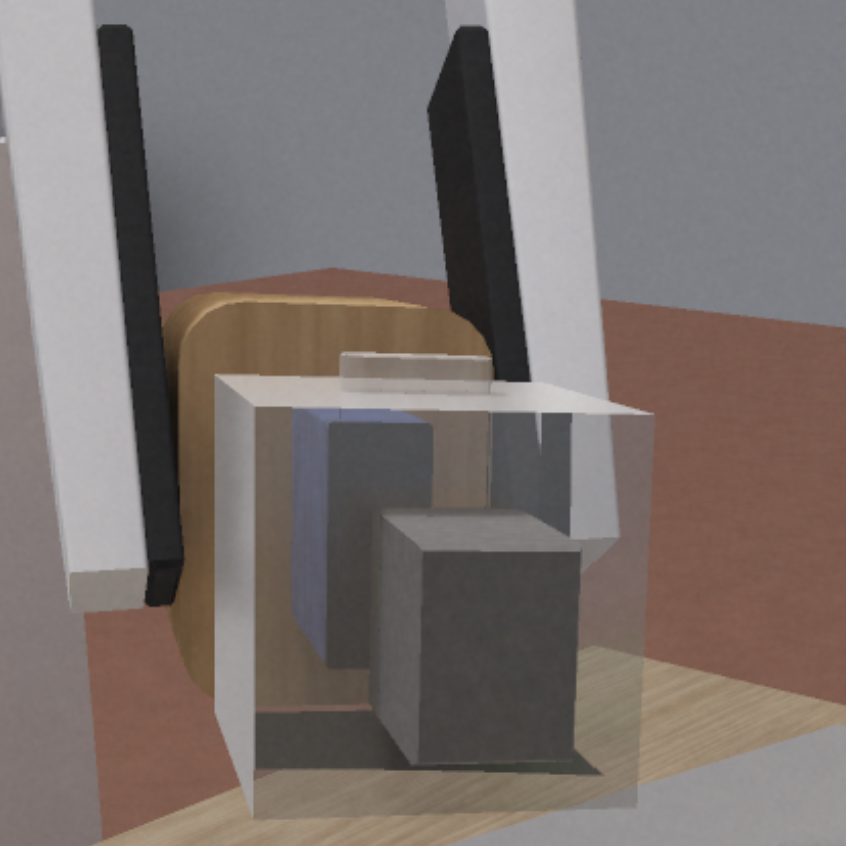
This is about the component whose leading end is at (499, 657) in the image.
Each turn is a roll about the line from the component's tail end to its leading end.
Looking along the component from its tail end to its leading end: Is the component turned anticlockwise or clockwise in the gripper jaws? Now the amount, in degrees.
anticlockwise, 3.7 degrees
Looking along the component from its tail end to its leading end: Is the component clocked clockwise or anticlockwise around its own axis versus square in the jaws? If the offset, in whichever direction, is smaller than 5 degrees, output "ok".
ok
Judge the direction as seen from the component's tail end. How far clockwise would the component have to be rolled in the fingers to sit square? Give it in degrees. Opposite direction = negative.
3.7
